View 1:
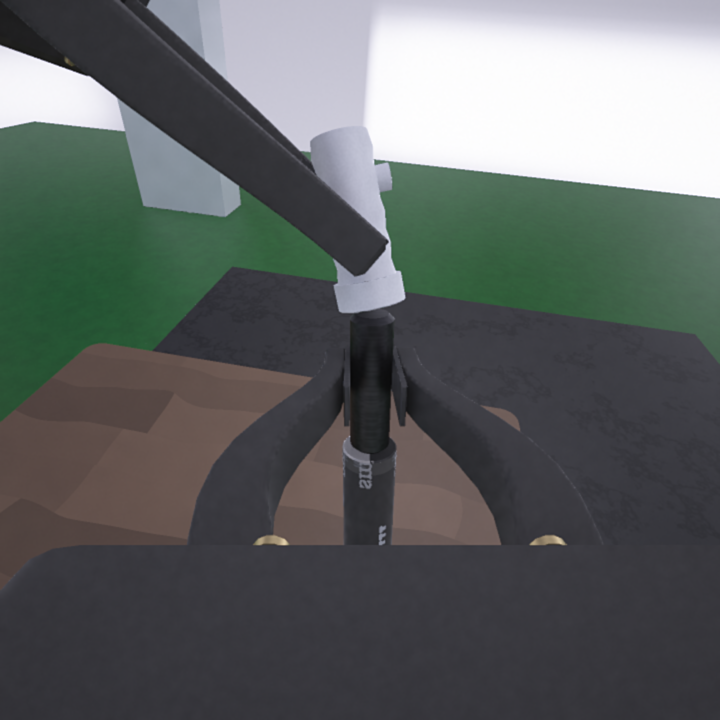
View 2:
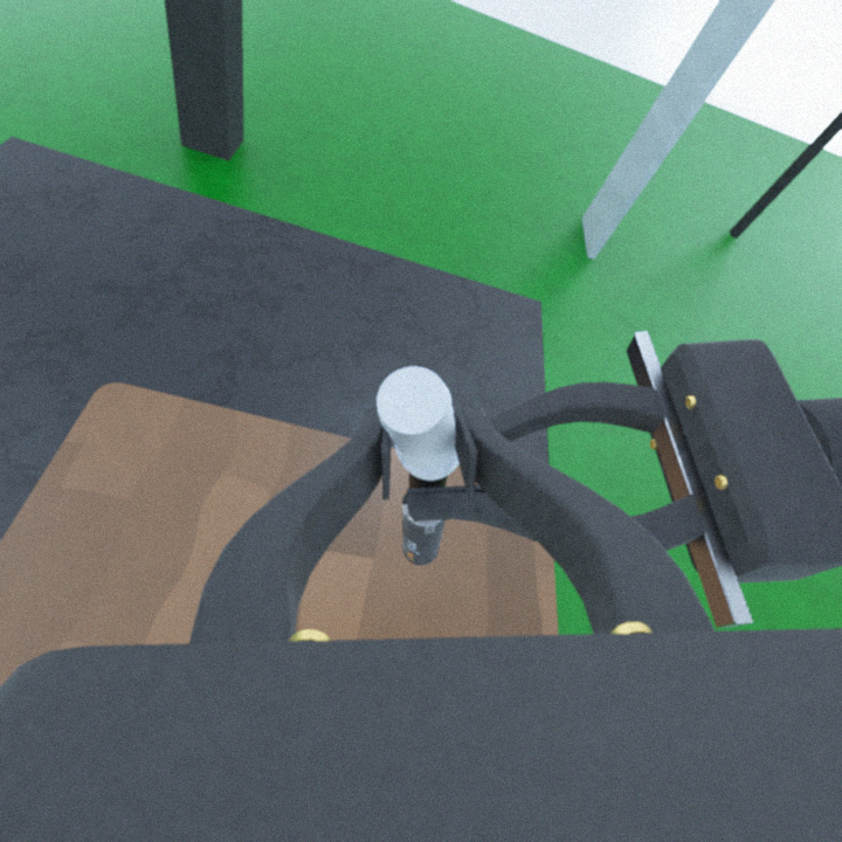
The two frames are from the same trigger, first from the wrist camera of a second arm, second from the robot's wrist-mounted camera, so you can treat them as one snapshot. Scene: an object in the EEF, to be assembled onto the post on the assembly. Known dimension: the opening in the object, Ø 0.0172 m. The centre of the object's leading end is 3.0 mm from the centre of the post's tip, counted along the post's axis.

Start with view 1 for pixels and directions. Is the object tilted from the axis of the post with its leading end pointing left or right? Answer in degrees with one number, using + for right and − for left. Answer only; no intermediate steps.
+12

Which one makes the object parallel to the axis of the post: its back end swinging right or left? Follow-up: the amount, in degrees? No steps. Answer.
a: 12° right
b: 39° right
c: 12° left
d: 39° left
a

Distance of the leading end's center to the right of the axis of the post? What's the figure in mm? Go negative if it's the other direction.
-0.1

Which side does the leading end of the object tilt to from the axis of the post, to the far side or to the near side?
near side

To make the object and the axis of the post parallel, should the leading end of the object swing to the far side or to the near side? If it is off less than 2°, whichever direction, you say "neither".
far side

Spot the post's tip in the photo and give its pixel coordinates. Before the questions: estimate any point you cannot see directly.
[372, 313]

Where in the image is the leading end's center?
[372, 304]

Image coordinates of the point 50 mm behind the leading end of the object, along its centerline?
[341, 152]

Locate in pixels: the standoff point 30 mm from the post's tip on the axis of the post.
[374, 224]

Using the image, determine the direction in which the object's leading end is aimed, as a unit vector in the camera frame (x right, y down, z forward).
[0.21, 0.95, 0.25]

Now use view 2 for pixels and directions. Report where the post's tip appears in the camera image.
[430, 451]

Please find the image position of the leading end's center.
[430, 448]

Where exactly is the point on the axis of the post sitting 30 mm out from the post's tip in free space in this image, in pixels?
[434, 411]

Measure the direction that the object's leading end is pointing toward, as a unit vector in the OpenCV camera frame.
[0.13, 0.30, 0.95]

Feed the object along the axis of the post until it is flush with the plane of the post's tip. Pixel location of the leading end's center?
[430, 452]

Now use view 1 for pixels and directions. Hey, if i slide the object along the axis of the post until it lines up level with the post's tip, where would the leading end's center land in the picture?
[371, 313]

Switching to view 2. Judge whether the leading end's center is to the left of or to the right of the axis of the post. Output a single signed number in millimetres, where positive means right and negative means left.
0.0

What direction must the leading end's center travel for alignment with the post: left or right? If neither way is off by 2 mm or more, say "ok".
ok
